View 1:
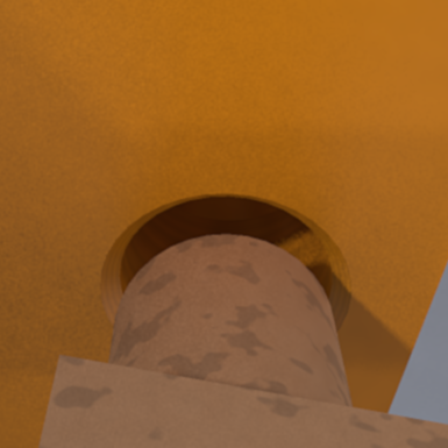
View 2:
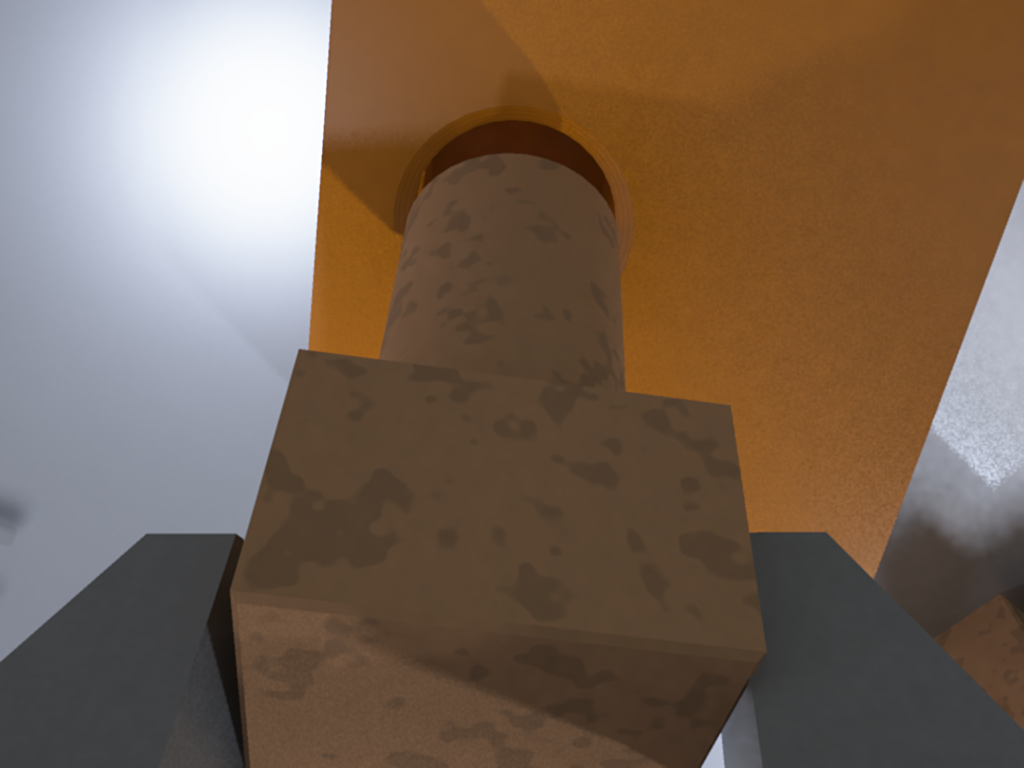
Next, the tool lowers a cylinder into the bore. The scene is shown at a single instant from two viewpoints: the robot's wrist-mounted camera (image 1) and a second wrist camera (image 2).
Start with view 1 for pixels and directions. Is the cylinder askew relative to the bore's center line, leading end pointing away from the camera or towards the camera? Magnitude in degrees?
away, 17.3°
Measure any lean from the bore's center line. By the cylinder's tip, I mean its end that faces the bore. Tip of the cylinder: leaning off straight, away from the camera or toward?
Away
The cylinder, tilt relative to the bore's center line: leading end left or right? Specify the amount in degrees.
left, 1.6°
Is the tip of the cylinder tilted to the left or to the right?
The tip is tilted to the left.
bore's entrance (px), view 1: (225, 292)
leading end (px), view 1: (224, 337)
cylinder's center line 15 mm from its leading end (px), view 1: (226, 414)
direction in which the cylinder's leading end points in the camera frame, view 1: [0.00, -0.23, 0.97]
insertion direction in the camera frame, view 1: [0.03, -0.51, 0.86]
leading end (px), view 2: (511, 247)
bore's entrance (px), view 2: (513, 228)
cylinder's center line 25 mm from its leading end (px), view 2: (499, 405)
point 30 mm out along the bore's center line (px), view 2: (503, 330)
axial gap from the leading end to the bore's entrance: 7 mm
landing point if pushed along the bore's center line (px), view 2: (513, 227)
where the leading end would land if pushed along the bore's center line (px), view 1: (225, 292)
